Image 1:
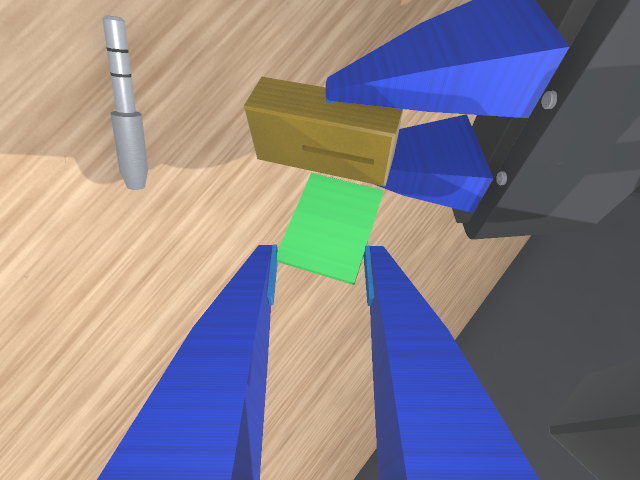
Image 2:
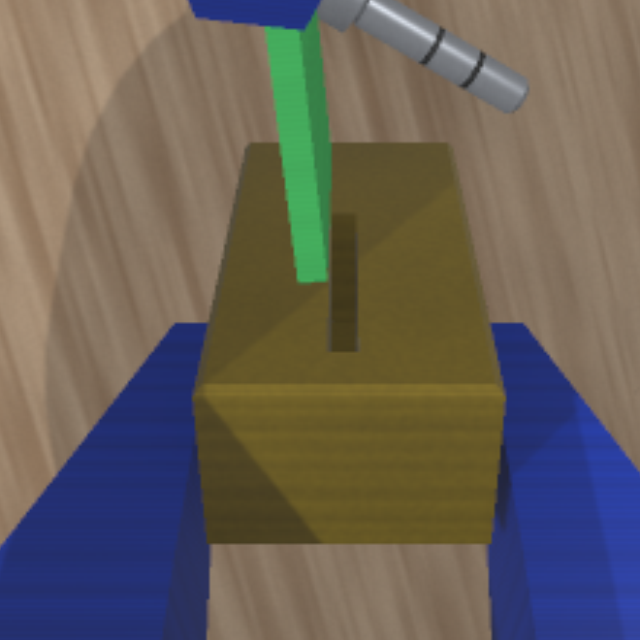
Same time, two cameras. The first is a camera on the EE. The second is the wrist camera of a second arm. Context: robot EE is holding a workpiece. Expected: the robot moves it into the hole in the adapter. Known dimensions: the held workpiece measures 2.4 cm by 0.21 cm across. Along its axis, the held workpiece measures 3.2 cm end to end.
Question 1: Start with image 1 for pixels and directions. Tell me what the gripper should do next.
Tilt the workpiece's tail end 5° toward the viewer, pivoting on its leading end. Move the workpiece 6 mm to the left and 1 mm toward the viewer. Then push it straight in.

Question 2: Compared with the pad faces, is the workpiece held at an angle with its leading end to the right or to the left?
right

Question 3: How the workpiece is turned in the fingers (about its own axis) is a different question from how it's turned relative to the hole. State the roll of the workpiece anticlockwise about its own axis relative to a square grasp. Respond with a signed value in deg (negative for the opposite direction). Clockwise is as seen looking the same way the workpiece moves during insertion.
4
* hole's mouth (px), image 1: [337, 154]
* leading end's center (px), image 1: [346, 182]
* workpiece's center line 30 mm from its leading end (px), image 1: [315, 265]
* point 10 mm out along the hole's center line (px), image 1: [329, 177]
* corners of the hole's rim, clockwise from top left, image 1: [302, 144], [374, 159], [373, 164], [302, 150]
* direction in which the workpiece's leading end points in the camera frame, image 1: [0.32, -0.86, 0.40]
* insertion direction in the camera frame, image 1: [0.29, -0.82, 0.49]
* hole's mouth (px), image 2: [343, 275]
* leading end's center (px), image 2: [317, 213]
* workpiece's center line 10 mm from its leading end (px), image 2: [303, 93]
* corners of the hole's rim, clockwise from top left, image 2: [331, 214], [356, 214], [358, 351], [326, 351]
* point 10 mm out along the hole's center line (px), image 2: [343, 173]
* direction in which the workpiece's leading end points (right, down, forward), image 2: [0.09, 0.86, 0.50]
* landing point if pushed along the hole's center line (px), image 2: [319, 308]
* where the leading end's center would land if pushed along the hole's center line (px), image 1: [353, 162]

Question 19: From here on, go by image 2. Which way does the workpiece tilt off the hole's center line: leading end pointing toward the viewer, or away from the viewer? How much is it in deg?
toward, 2°
